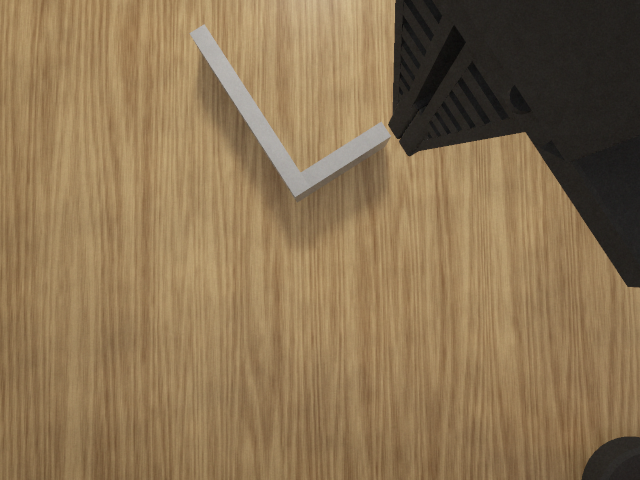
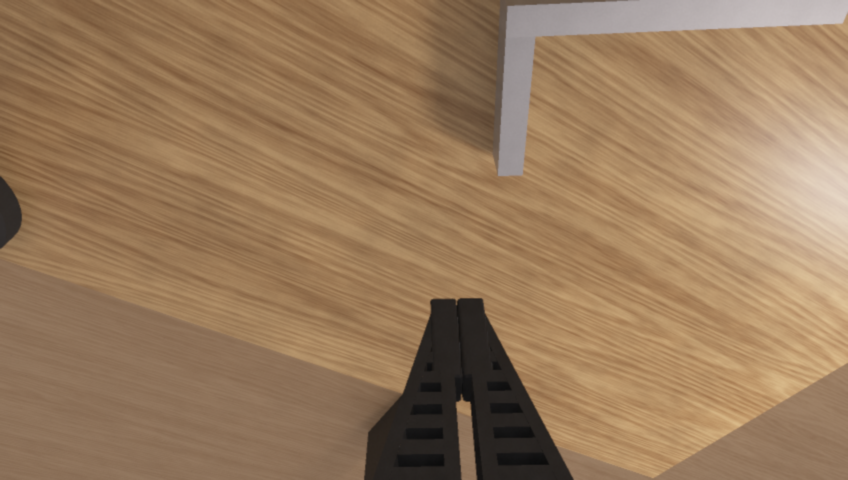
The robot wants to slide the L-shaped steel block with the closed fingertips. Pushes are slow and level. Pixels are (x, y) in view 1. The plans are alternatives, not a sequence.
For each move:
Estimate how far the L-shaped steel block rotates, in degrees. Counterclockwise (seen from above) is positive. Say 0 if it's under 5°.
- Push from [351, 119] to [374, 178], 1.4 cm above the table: -20
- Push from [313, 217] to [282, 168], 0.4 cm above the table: -7
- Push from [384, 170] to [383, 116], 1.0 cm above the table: 18
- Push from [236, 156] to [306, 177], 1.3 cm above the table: 10
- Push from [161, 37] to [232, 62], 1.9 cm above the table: -12
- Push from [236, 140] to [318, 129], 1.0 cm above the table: 0
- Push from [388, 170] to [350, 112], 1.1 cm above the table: 21
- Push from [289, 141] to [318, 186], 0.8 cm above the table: 0
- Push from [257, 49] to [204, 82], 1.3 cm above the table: 16
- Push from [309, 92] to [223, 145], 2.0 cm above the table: 10
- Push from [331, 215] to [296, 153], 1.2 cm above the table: 0
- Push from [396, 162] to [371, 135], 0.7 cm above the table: 10
